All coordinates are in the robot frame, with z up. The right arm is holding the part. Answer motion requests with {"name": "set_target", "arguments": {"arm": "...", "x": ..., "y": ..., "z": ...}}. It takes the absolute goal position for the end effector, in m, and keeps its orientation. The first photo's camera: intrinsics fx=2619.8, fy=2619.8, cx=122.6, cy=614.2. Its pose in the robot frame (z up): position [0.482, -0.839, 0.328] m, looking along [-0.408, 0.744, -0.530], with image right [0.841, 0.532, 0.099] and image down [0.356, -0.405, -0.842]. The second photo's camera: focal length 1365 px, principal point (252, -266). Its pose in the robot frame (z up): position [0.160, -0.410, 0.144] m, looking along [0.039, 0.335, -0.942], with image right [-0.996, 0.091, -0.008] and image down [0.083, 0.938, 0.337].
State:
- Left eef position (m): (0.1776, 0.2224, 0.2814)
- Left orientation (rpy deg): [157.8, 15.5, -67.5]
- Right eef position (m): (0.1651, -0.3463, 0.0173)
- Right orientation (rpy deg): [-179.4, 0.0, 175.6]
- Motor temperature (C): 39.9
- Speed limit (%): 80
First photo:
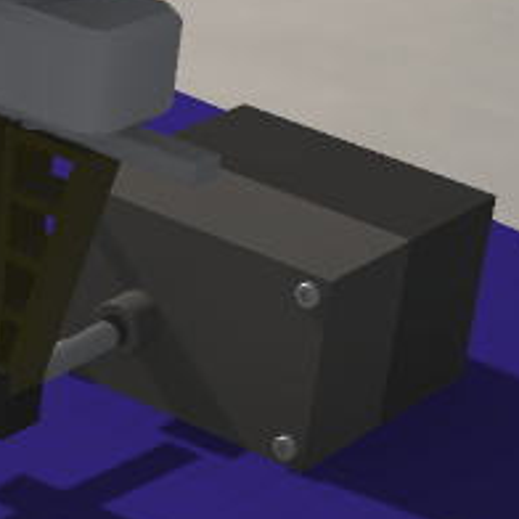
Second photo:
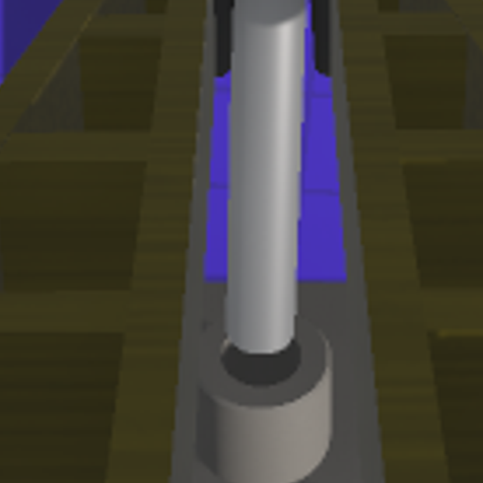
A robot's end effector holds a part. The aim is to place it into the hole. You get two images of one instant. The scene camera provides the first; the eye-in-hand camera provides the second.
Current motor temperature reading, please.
39.9 C
